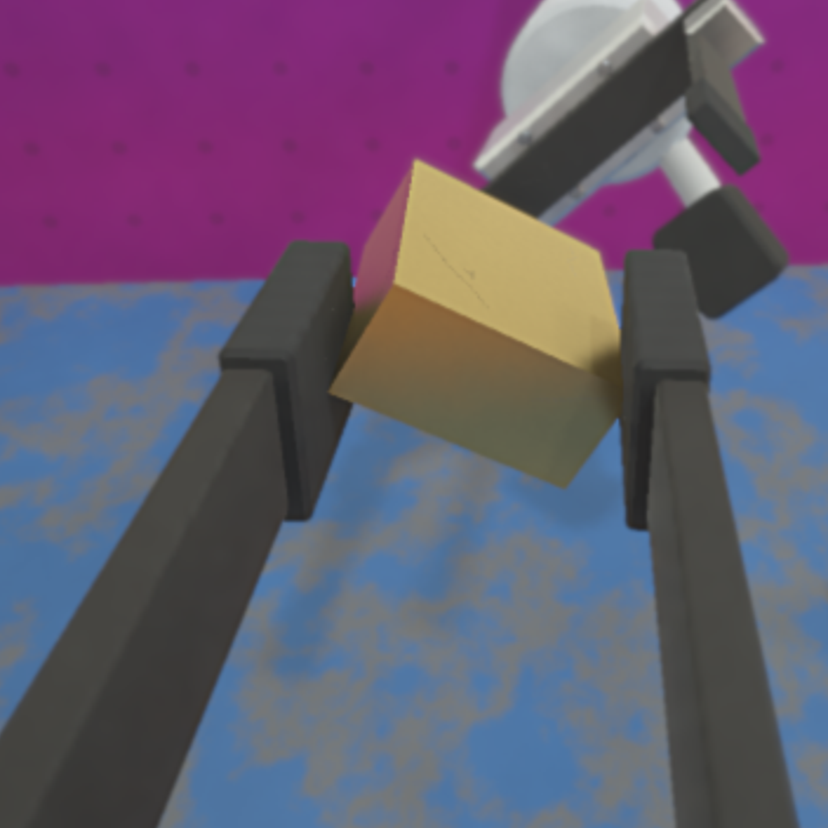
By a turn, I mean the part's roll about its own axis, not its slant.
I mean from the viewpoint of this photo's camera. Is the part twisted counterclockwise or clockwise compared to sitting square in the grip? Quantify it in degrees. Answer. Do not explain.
30 deg clockwise
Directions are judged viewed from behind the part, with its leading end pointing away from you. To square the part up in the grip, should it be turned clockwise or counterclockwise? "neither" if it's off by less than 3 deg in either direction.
counterclockwise
